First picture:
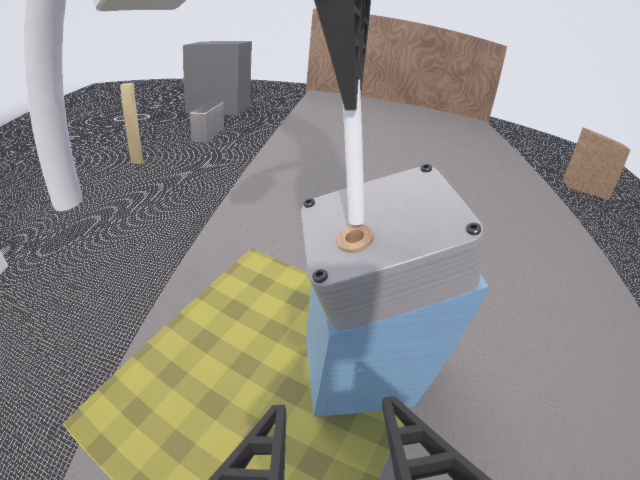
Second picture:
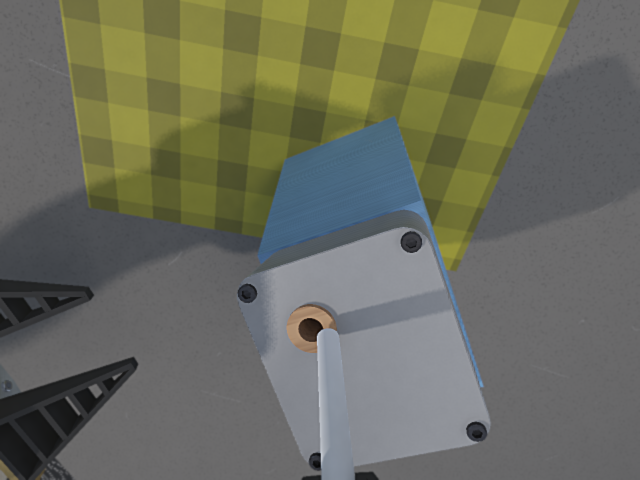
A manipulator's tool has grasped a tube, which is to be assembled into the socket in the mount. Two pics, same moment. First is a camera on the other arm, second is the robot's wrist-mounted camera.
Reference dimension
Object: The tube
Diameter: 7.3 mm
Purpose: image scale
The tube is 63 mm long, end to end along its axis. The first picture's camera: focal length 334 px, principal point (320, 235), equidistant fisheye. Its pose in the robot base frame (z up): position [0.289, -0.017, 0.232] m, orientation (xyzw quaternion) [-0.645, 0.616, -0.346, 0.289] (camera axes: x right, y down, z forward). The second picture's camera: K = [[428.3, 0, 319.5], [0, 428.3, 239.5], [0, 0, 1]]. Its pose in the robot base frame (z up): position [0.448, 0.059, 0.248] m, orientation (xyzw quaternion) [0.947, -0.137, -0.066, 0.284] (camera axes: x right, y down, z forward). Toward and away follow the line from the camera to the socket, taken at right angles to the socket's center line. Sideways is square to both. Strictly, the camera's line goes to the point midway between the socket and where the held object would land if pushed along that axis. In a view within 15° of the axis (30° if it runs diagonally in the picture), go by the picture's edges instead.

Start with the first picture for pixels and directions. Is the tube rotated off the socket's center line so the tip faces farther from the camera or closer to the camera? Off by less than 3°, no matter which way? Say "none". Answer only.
closer

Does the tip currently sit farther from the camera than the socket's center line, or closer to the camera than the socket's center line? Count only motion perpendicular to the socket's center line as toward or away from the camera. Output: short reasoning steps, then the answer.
The first picture: tip at (356, 221), socket at (354, 236)
The second picture: tip at (328, 337), socket at (310, 330)
Let g be the gap along the axis, d the offset away from the first picture's camera, and s the offset to the right in the first picture
s ≈ 2.7 mm
In the first picture it looks 6.4 mm out along the axis: 0.78 g + 0.63 d - 0.01 s = 6.4
In the second picture it looks -0.3 mm out along the axis: 0.47 g - 0.61 d + 0.64 s = -0.3
Solving: g = 3.4 mm, d = 6.0 mm
Final answer: farther

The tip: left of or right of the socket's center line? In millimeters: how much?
right, 2.7 mm

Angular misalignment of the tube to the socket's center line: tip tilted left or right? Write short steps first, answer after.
Tip at (356, 221)
30 mm back along its center line: (354, 158)
If it were straight, that would be at (339, 164)
The difference has a component of 15.9 px right
At about 2.4 px/mm, that's 15.9 / 2.4 = 6.6 mm
Its back end leans asin(6.6 / 30) = 13° that way, so its tip points left
Final answer: left
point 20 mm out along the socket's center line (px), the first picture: (343, 200)
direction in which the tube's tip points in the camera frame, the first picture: [0.07, 0.87, 0.49]
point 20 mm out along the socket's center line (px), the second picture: (296, 359)
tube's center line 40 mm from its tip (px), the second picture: (335, 436)
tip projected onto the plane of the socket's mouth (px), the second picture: (329, 333)
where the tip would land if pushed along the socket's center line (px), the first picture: (357, 227)

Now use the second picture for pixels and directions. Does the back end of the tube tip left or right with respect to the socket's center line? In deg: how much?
right, 15°

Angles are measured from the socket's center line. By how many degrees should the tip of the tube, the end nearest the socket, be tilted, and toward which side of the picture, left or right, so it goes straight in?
15° to the right

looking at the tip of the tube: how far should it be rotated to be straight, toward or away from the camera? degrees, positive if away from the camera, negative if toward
+4°

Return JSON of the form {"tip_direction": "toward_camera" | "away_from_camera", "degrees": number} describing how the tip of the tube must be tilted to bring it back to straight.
{"tip_direction": "away_from_camera", "degrees": 4}
